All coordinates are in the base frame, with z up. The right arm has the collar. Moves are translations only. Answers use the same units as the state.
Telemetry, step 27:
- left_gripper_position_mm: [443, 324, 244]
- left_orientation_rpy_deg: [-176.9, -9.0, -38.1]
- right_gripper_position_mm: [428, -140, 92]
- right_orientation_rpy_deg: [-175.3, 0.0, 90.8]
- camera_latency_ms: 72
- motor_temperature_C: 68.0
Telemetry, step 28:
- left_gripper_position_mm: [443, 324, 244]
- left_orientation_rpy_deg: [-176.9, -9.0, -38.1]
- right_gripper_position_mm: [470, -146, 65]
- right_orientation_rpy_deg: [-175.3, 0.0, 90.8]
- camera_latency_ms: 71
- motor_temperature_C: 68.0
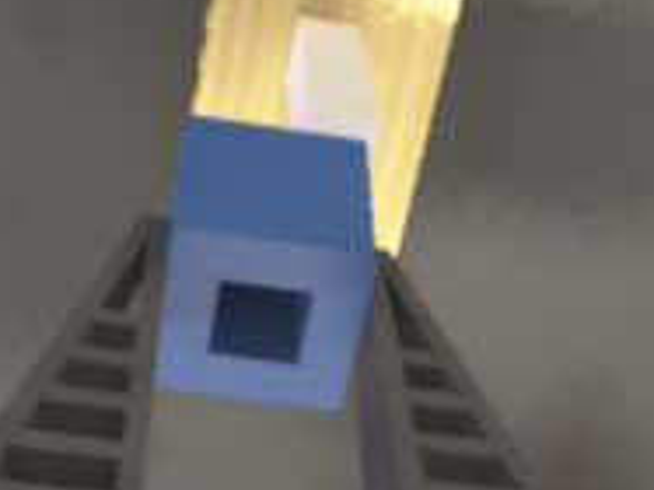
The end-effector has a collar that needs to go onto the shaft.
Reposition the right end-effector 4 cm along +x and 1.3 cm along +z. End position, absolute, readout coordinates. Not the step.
[510, -146, 78]
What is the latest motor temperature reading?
68.0 C
